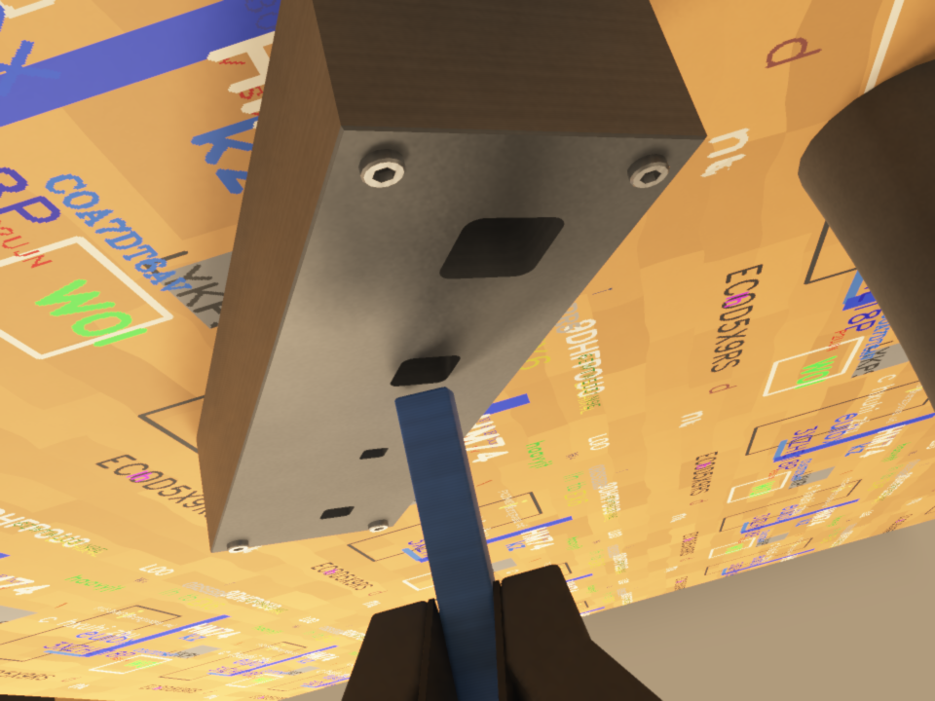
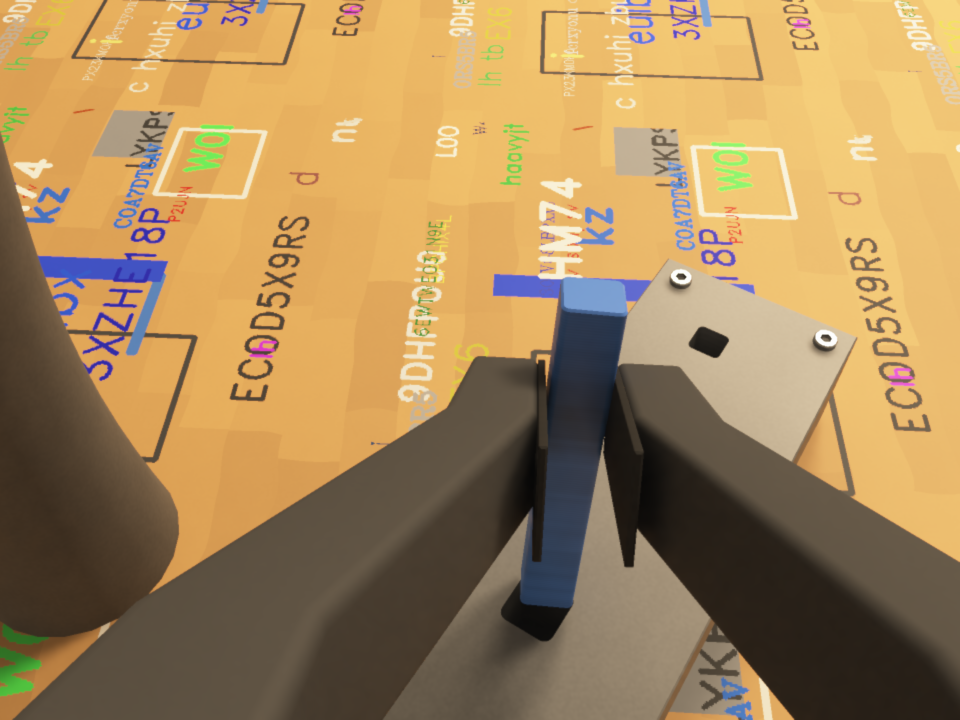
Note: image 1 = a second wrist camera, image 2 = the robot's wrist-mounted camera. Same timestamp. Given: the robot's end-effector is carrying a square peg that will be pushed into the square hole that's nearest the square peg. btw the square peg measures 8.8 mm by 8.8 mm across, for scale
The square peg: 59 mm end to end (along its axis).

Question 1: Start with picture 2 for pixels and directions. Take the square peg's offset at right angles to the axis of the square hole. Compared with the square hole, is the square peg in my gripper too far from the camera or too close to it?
It's too far from the camera.
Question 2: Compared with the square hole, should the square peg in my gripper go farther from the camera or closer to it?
It should go closer to the camera.
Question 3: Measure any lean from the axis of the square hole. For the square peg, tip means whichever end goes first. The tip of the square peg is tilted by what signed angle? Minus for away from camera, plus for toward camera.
+14.7°
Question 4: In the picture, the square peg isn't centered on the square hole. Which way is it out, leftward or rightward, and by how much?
Rightward, 1.2 mm
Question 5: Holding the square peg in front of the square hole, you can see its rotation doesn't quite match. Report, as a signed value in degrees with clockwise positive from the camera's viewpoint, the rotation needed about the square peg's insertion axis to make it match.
+29.0 degrees
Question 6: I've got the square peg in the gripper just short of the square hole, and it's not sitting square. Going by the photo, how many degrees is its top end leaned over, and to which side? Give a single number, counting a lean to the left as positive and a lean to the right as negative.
-2.0°
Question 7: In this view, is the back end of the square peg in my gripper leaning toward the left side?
No
